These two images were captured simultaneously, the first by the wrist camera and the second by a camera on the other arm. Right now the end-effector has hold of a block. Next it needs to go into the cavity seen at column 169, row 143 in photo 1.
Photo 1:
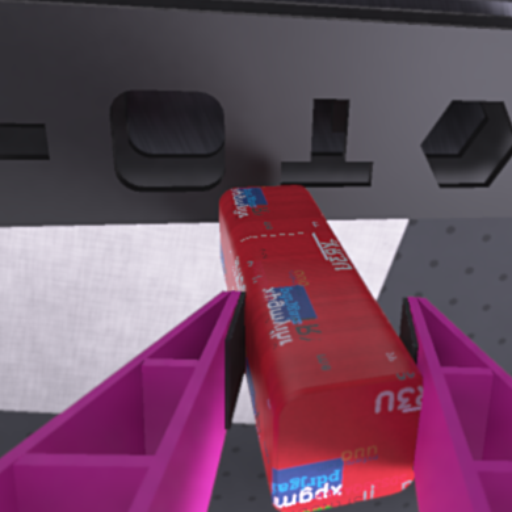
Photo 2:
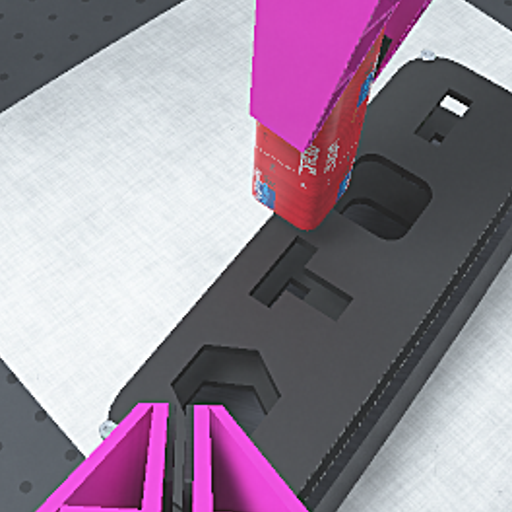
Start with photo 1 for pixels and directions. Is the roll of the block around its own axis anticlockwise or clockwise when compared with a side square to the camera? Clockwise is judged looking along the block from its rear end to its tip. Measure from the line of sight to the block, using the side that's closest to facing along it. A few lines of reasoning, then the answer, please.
Across its tip, its midline runs from (222, 230) to (307, 224)
Square to the camera, that would run from (224, 243) to (305, 212)
So it's rolled about 20° clockwise
=> Clockwise
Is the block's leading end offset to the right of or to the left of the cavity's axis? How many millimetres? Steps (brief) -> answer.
Tip at (265, 227), cavity at (169, 143)
Gap along the axis ≈ 16.5 mm
Pushed straight in, it lands at (262, 201)
Its miss has a component of 93.6 px to the right
Scale that way ≈ 3.75 px/mm
Offset = 93.6 / 3.75 = 25.0 mm
=> Right, 25.0 mm
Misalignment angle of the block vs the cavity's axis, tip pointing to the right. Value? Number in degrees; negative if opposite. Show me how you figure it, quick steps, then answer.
Tip at (265, 227)
50 mm back along its center line: (307, 334)
If it were straight, that would be at (281, 348)
The difference has a component of 25.5 px to the right
At about 5.21 px/mm, that's 25.5 / 5.21 = 4.9 mm
Its rear end leans asin(4.9 / 50) = 6° that way, so its tip points to the left
=> -6
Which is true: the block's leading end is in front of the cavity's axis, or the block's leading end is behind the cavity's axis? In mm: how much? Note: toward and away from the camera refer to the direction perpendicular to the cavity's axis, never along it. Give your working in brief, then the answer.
Photo 1: tip at (265, 227), cavity at (169, 143)
Photo 2: tip at (300, 187), cavity at (381, 195)
Let g be the gap along the axis, d the offset away from photo 1's camera, and s the offset to the right in photo 1
s ≈ 24.9 mm
In photo 1 it looks 16.2 mm out along the axis: 0.35 g + 0.92 d - 0.19 s = 16.2
In photo 2 it looks -4.0 mm out along the axis: 0.6 g + 0.29 d - 0.75 s = -4.0
Solving: g = 16.5 mm, d = 16.5 mm
=> Behind, 16.5 mm
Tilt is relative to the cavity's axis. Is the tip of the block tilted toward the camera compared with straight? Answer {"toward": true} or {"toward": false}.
{"toward": false}
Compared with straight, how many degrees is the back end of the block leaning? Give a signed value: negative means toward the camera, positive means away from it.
-3°
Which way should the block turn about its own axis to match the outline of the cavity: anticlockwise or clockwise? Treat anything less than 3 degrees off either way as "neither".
neither
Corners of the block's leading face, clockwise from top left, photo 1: (221, 190), (308, 186), (306, 262), (222, 269)
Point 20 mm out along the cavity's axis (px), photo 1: (163, 172)
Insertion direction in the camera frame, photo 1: [-0.22, -0.42, 0.88]
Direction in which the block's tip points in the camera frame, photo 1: [-0.32, -0.37, 0.87]
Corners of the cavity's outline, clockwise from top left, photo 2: (367, 147), (439, 189), (396, 247), (321, 202)
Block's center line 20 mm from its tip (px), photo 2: (305, 153)
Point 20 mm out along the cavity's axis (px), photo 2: (391, 158)
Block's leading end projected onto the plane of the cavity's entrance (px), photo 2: (295, 218)
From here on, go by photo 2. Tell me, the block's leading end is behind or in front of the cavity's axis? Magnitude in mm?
In front, 15.6 mm
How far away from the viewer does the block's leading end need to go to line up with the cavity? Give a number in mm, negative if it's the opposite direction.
15.6
